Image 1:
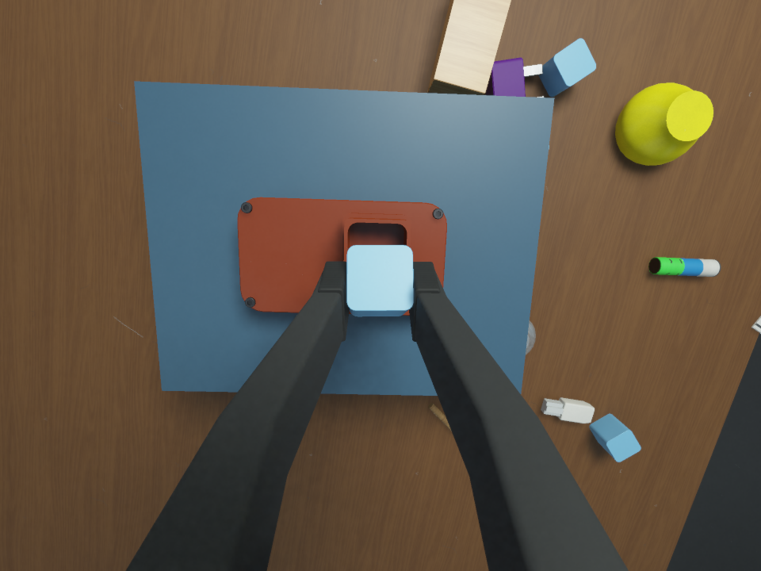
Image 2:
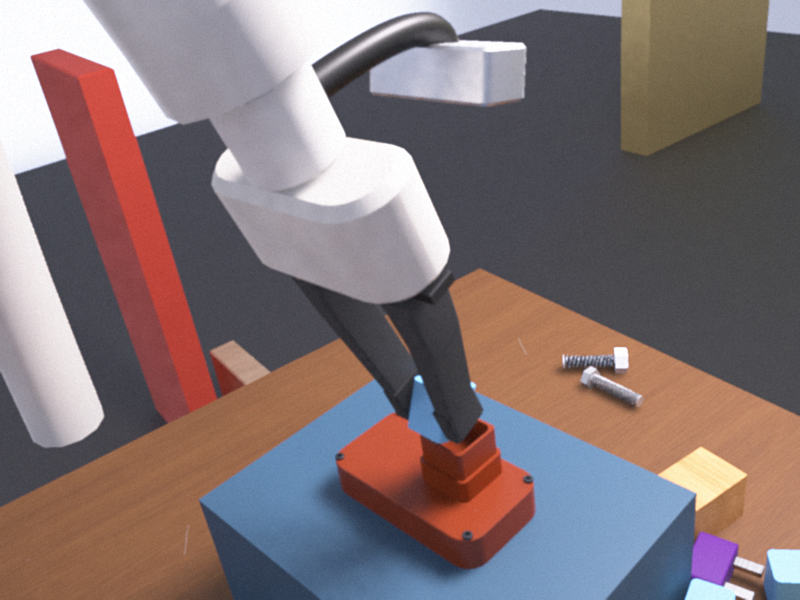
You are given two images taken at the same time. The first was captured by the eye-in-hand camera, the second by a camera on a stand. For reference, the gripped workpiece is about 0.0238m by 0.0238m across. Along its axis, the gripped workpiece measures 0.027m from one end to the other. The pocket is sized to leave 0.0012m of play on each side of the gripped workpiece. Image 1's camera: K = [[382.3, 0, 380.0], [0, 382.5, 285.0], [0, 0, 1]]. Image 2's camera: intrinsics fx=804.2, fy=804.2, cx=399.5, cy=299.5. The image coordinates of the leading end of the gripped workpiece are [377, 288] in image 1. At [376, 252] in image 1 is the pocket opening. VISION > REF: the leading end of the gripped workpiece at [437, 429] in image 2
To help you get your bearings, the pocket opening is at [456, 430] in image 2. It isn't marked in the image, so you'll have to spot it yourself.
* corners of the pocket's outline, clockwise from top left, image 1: [347, 222], [407, 223], [404, 282], [347, 280]
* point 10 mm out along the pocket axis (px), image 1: [377, 255]
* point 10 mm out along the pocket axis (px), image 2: [455, 416]
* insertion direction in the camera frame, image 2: [0.13, 0.86, 0.50]
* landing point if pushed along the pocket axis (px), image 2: [439, 445]
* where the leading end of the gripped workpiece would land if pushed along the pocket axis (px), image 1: [377, 283]
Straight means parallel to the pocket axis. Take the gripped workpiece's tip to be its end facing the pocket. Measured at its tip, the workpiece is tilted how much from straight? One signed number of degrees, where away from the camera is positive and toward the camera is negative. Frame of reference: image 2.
-14°
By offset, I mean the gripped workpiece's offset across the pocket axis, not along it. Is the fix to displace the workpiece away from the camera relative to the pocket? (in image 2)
Yes
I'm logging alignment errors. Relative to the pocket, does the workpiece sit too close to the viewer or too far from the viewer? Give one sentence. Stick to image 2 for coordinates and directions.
It sits too close to the viewer.
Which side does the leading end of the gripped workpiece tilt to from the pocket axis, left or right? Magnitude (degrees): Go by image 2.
15° left
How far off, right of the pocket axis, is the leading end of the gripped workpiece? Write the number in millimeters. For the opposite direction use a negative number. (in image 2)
-9.9
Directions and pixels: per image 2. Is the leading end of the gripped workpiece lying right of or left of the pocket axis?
left
